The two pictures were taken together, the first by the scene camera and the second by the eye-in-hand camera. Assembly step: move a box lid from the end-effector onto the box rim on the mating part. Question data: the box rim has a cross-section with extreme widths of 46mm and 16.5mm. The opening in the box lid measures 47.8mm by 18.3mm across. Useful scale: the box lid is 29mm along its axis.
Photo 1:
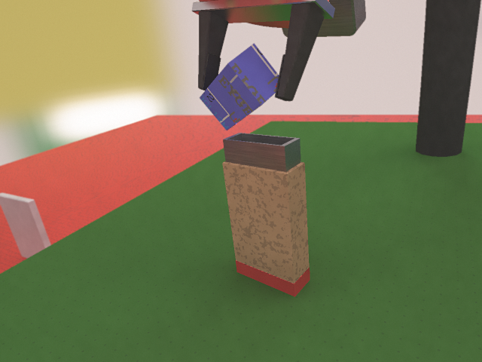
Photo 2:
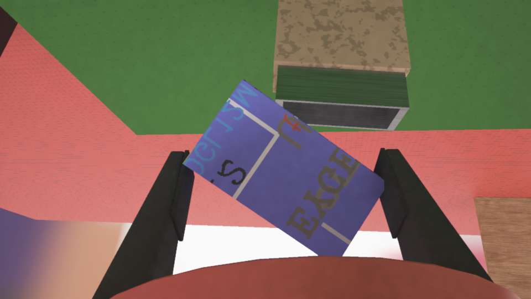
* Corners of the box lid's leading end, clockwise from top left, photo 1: (226, 130), (247, 112), (285, 83), (261, 105)
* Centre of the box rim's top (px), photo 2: (337, 115)
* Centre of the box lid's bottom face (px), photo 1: (253, 109)
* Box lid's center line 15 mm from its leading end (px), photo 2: (281, 173)
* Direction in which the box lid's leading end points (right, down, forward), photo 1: [0.64, 0.75, 0.18]
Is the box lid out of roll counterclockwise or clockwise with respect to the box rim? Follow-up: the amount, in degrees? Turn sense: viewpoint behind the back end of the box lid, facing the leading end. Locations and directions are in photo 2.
15 degrees clockwise
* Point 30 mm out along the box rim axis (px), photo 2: (338, 194)
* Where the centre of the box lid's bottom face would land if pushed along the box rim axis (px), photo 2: (308, 95)
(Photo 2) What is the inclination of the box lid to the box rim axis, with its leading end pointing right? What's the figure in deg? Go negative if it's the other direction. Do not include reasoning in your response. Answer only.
32
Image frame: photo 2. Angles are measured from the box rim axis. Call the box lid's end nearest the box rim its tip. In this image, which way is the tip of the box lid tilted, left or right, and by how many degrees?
Right, 32 degrees
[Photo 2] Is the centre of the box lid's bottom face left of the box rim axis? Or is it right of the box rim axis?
Left
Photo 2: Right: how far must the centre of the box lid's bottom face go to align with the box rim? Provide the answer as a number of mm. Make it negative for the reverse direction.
9.9
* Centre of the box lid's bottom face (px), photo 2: (307, 134)
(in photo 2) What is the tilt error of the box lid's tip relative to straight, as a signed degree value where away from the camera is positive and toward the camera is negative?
-12°
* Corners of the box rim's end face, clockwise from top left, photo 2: (275, 99), (409, 107), (393, 130), (274, 123)
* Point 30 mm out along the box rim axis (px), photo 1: (255, 87)
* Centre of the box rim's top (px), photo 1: (259, 138)
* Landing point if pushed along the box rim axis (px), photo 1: (255, 132)
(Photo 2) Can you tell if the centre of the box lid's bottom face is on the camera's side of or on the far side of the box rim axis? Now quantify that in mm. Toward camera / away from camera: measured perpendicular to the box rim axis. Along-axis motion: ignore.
13.4 mm to the camera's side
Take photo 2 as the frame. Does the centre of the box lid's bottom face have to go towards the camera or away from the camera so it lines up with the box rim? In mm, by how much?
13.4 mm away
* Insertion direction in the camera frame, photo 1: [0.11, 0.92, 0.37]
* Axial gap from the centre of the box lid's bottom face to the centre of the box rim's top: 14.9 mm
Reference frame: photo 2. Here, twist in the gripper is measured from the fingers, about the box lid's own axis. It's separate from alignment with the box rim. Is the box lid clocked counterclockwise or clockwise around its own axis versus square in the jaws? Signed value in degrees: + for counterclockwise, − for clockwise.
-8
